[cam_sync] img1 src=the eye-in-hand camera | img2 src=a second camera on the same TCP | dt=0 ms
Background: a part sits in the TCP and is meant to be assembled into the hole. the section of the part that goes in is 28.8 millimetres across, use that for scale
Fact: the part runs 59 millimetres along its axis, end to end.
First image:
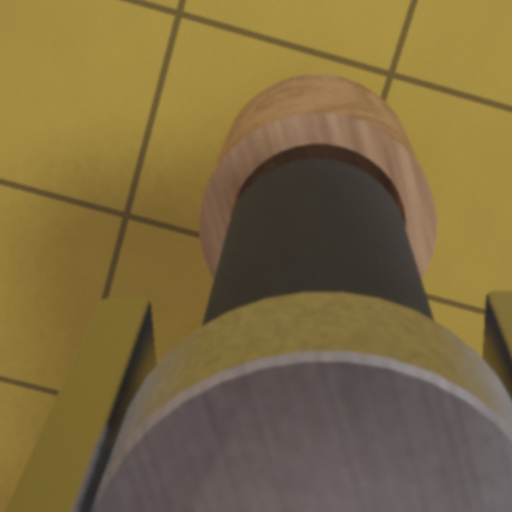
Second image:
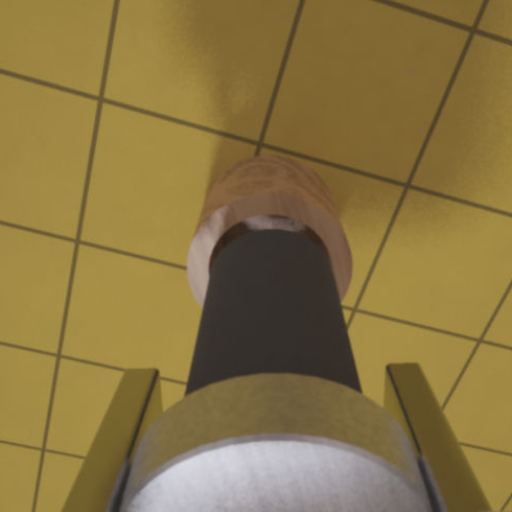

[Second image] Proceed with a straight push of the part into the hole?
Yes. It's lined up and straight, so push it straight in.
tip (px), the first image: (316, 245)
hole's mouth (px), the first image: (318, 228)
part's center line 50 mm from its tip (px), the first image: (321, 489)
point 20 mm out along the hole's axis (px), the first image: (319, 289)
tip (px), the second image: (271, 285)
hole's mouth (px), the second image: (270, 270)
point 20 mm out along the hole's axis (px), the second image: (270, 321)
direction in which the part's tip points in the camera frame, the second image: [-0.01, -0.38, 0.93]
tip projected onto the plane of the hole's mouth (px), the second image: (271, 271)
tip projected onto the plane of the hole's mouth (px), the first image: (316, 228)
